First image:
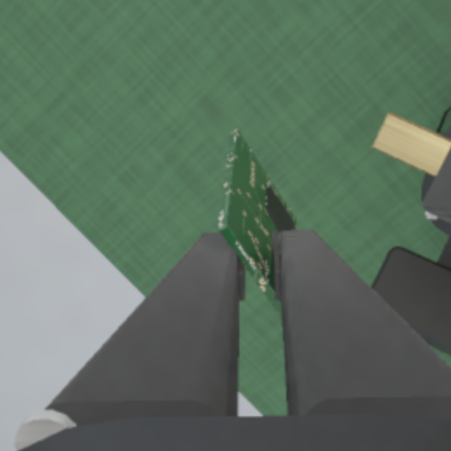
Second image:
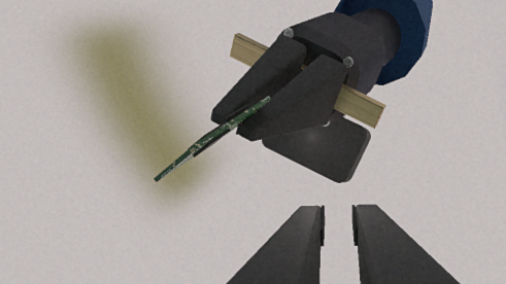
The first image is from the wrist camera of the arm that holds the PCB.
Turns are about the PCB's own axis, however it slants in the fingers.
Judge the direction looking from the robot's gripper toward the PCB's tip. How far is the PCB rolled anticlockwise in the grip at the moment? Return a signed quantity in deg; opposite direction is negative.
31
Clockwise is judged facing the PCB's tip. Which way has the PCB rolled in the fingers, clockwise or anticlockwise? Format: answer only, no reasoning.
clockwise
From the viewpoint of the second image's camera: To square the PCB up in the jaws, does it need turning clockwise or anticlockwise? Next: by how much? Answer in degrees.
anticlockwise, 31°
